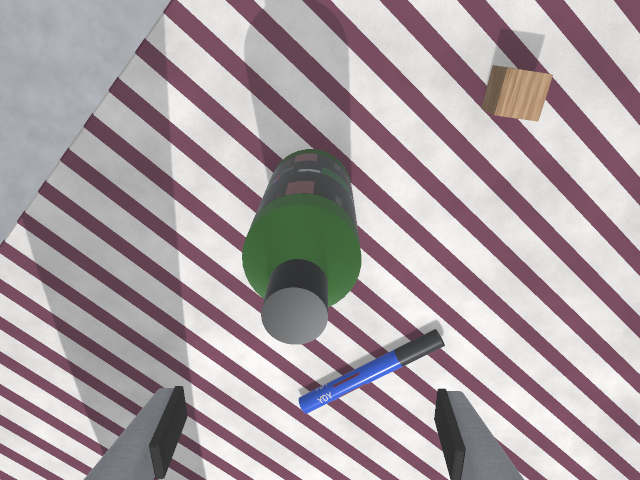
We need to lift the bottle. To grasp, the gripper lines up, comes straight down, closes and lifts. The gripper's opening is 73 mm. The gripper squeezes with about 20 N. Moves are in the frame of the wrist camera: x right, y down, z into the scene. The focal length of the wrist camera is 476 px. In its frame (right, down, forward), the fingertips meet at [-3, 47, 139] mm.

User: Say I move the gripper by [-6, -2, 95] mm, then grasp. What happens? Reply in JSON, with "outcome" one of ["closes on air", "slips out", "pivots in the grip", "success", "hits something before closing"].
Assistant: {"outcome": "closes on air"}

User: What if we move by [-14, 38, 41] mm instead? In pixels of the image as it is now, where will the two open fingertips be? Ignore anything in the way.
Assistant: [181, 463] and [373, 465]
